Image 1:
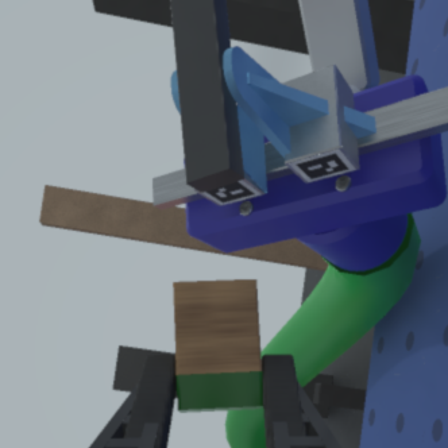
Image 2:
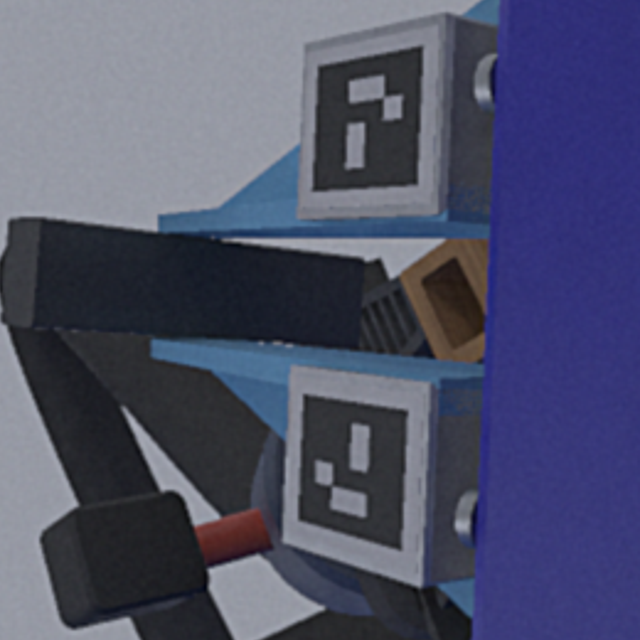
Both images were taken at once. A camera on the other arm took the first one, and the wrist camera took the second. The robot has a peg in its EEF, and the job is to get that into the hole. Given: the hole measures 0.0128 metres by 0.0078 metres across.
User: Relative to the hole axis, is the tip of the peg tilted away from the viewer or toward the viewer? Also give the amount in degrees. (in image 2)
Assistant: Toward, 1°
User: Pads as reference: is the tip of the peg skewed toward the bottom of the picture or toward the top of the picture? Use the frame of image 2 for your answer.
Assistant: Down
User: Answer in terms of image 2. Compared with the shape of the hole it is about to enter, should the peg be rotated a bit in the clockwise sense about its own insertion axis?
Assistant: No
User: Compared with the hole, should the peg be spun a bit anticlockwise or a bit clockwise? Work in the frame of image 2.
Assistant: anticlockwise
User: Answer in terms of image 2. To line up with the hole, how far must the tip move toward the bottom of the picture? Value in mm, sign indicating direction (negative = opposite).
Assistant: -0.5
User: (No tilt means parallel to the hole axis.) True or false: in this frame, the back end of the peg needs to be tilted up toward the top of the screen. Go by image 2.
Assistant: False
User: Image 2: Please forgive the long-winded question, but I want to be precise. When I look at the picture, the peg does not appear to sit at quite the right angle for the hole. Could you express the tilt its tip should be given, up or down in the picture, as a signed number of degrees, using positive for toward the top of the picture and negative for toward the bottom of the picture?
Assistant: +2°
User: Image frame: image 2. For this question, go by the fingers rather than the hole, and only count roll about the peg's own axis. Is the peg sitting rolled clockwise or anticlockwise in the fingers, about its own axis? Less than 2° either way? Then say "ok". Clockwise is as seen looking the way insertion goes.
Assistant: ok
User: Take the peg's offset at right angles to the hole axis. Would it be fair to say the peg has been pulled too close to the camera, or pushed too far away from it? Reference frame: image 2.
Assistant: pulled
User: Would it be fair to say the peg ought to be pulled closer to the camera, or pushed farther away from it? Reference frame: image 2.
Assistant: pushed
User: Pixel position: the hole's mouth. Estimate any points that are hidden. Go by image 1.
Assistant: (214, 288)
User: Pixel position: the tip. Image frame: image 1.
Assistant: (215, 181)
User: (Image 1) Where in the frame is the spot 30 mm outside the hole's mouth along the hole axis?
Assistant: (208, 166)
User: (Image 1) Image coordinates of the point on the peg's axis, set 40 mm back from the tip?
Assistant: (201, 30)
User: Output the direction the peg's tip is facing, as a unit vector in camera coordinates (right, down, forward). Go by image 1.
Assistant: [0.10, 0.99, -0.14]
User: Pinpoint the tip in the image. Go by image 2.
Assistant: (341, 301)
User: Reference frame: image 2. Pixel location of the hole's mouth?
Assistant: (454, 303)
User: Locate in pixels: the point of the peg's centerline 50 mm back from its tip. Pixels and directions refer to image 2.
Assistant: (31, 272)
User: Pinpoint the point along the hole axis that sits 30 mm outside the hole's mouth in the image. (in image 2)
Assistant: (314, 297)
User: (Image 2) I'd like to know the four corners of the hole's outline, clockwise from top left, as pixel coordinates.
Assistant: (419, 280), (456, 254), (492, 327), (452, 351)
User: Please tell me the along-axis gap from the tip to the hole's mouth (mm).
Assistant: 26.9 mm
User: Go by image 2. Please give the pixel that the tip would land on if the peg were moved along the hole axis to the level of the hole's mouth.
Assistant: (465, 306)
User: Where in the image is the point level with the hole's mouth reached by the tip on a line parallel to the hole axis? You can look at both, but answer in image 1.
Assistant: (220, 289)
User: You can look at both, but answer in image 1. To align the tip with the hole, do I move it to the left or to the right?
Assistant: Left
